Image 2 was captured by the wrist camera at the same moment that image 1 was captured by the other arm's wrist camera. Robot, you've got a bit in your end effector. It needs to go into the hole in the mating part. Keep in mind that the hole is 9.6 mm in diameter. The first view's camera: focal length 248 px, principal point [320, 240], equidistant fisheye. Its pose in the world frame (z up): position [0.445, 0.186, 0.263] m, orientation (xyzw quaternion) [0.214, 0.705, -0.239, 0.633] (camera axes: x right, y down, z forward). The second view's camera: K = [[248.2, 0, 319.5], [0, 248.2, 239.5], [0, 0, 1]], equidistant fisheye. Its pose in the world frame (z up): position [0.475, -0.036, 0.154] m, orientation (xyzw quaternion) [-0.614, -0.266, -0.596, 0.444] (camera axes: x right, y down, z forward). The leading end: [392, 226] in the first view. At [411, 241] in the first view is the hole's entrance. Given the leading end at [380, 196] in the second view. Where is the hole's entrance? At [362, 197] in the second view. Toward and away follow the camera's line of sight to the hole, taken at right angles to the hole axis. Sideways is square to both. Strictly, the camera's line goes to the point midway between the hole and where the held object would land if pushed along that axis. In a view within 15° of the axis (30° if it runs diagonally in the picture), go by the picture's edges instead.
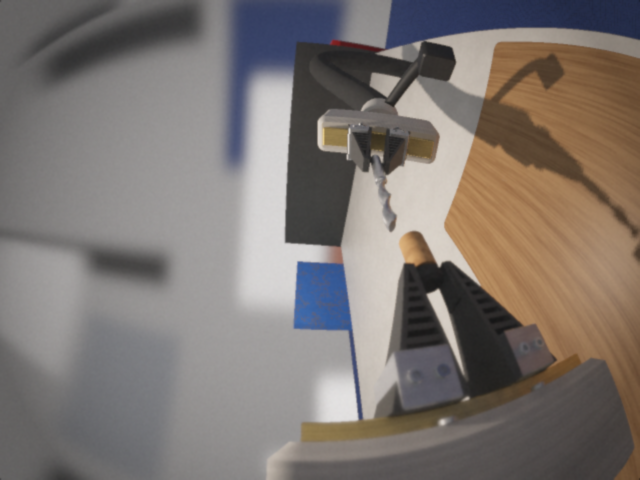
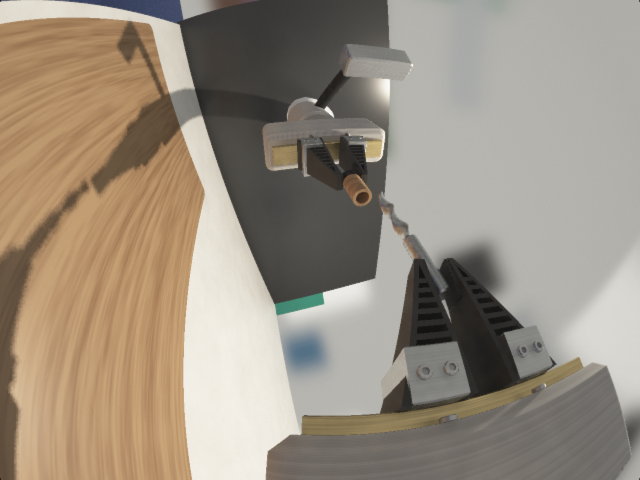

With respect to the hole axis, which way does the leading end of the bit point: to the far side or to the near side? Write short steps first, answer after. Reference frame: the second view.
If it were straight, the bit would be seen about 42° from end-on
It's seen about 35° from end-on
Its back end leans 42 - 35 = 7° to the near side, so its leading end points to the far side
Answer: far side
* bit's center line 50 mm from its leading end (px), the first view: [380, 179]
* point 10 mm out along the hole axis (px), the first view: [405, 229]
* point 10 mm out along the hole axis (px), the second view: [368, 206]
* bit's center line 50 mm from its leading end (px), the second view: [412, 245]
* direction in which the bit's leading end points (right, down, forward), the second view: [-0.14, -0.61, 0.78]
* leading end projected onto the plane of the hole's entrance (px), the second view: [376, 191]
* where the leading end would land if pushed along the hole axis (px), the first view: [395, 235]
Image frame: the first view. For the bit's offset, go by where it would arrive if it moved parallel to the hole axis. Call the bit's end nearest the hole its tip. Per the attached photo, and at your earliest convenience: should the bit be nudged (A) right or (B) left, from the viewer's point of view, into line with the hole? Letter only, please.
A
